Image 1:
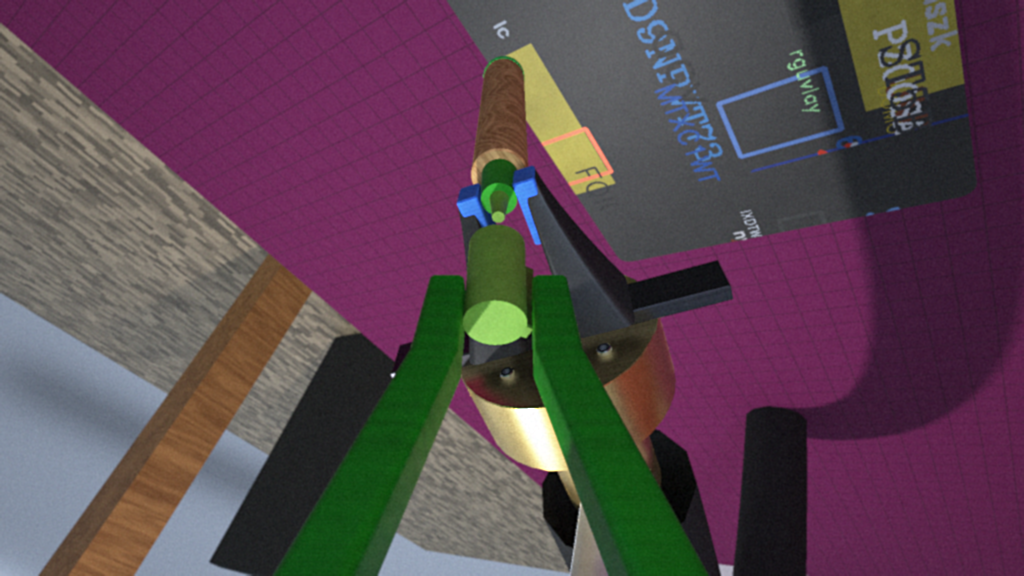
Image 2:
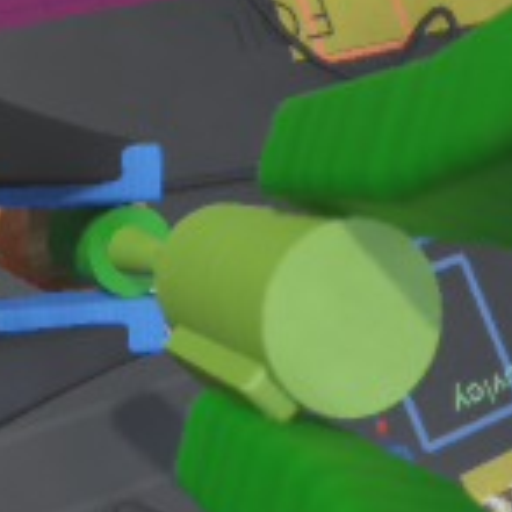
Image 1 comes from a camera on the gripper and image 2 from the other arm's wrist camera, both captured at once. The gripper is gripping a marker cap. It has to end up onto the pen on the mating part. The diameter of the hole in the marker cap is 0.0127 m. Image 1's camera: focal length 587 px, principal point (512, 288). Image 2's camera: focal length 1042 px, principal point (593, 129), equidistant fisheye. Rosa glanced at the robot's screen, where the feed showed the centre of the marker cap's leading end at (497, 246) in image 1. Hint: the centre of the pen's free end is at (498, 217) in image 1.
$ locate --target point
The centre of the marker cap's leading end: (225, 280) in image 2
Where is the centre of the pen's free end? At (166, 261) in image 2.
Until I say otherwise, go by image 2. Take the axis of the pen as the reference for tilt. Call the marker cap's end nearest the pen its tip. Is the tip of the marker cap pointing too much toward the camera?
No

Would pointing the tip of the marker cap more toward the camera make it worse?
No
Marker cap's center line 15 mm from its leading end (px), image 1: (496, 284)
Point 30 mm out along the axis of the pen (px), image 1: (496, 277)
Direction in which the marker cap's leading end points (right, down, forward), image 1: [0.00, -0.69, 0.73]
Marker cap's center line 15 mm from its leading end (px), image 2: (284, 298)
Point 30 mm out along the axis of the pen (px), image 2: (300, 302)
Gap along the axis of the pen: 15.5 mm
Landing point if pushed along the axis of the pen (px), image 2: (165, 261)
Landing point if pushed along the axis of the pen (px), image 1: (498, 217)

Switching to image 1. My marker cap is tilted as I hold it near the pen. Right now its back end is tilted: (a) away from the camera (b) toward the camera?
a

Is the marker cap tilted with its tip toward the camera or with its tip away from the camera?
It's tilted 6.8° with its tip toward the camera.
